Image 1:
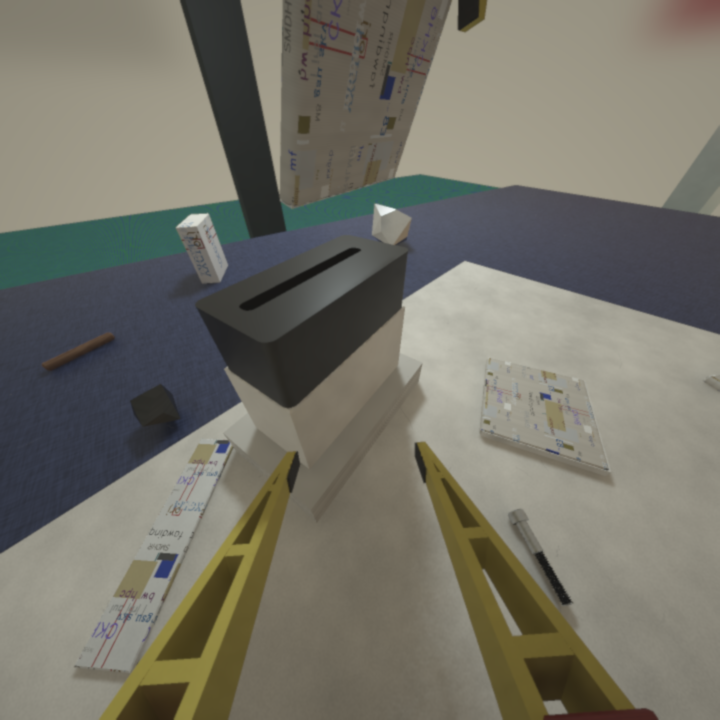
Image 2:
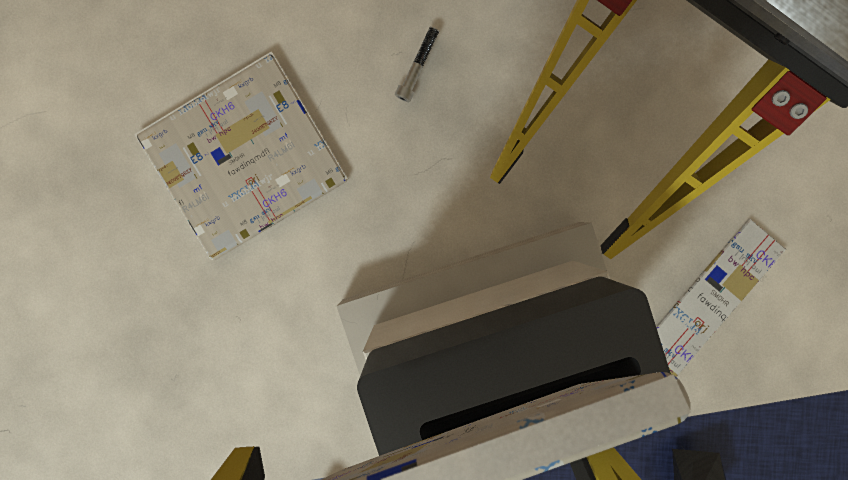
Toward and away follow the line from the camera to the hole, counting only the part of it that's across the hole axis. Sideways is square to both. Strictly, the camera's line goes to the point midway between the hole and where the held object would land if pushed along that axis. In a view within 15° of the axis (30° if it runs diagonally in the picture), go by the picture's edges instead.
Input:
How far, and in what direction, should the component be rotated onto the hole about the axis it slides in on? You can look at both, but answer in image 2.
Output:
2.0 degrees clockwise
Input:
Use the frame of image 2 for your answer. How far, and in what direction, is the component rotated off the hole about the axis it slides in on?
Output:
2.0 degrees counterclockwise
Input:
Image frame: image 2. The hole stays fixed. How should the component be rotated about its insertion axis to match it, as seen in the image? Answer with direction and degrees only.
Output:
clockwise 2.0 degrees
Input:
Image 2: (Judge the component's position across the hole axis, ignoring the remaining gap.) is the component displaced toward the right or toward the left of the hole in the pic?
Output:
toward the left
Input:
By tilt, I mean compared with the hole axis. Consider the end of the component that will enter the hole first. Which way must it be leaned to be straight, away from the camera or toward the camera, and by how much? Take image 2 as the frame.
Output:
Toward the camera, 19.0°
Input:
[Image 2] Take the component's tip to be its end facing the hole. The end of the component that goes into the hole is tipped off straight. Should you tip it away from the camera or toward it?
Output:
toward
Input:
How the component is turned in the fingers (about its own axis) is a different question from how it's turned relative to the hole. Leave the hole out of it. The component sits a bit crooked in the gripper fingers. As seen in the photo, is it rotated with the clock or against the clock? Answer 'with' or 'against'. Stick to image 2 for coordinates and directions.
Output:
against
